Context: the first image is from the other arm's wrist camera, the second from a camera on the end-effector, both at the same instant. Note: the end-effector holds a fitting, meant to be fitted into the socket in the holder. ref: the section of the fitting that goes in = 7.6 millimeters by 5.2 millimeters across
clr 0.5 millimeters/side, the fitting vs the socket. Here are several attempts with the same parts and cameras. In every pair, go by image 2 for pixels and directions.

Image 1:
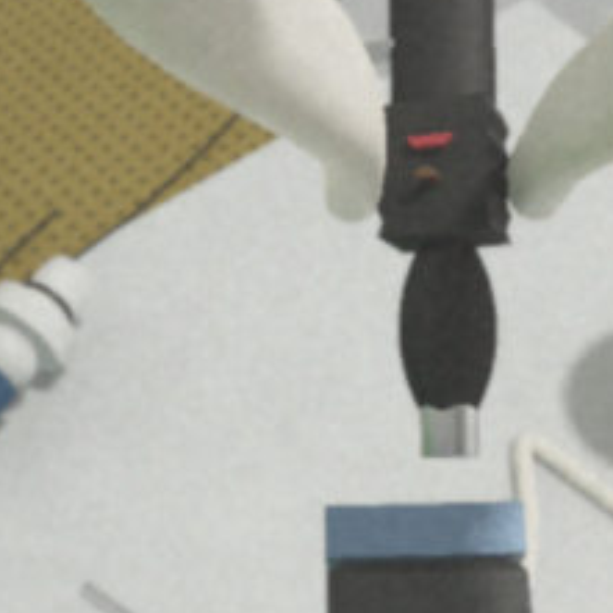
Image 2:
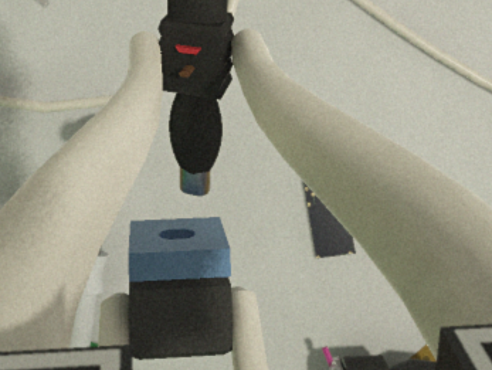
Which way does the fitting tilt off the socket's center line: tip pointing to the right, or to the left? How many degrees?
left, 1°
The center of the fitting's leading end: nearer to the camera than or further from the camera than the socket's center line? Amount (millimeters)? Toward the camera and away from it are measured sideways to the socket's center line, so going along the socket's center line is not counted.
further, 2 mm
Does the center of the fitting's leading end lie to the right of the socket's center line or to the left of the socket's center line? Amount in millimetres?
right, 4 mm
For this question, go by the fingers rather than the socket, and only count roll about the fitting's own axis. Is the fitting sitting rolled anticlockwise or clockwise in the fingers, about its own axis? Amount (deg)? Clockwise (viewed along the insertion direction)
clockwise, 22°
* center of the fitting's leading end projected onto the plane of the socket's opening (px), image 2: (195, 230)

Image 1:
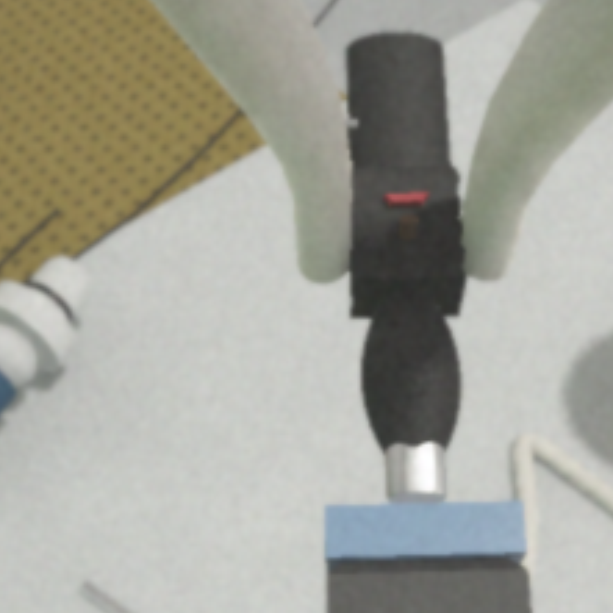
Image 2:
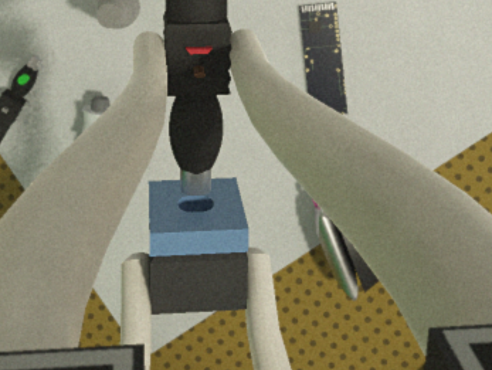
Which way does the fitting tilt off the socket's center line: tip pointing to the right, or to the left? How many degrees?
0°
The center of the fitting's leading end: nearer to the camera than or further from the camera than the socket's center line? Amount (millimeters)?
0 mm
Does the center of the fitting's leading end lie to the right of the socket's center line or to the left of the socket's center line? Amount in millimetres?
0 mm
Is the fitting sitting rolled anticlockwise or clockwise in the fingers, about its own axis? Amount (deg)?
0°
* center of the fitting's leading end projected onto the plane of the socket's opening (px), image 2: (195, 203)

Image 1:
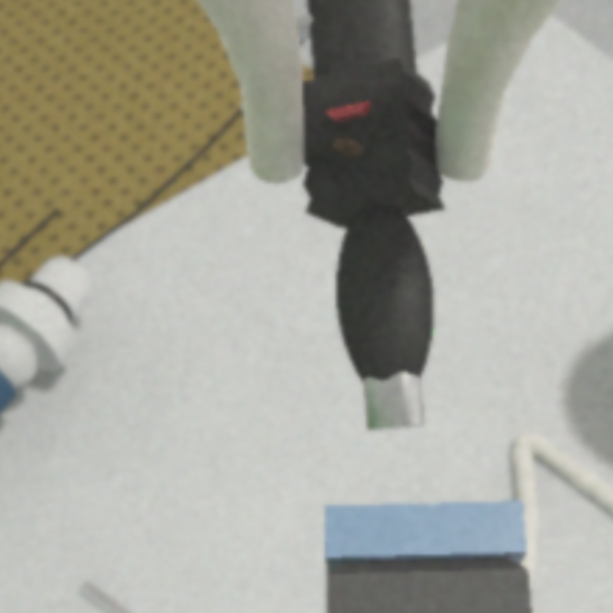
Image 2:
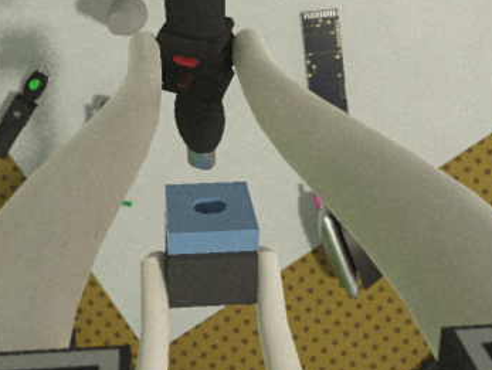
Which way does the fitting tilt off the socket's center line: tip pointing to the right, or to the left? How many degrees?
right, 2°
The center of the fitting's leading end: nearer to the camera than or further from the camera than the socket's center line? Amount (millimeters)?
0 mm
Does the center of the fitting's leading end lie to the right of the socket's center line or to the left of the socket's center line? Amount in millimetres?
left, 2 mm
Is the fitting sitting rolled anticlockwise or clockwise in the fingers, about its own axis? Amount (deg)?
clockwise, 26°
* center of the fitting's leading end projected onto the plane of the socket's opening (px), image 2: (201, 206)

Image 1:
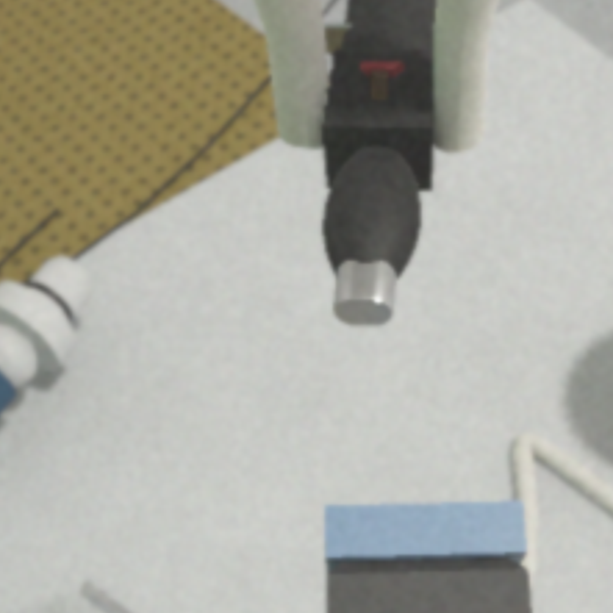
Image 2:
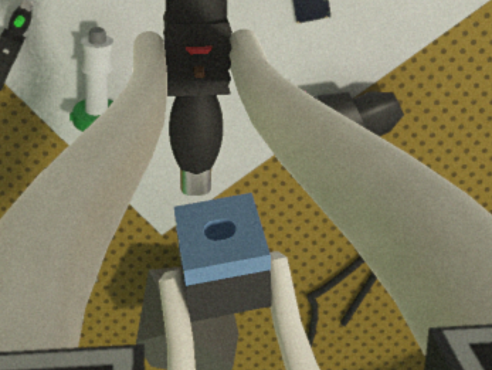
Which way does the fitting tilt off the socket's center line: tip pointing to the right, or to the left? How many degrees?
left, 5°
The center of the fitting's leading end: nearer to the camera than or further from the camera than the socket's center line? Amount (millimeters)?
nearer, 8 mm
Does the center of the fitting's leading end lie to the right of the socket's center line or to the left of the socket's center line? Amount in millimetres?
left, 5 mm
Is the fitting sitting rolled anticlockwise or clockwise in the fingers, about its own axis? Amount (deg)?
0°
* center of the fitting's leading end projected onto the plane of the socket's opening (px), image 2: (202, 257)
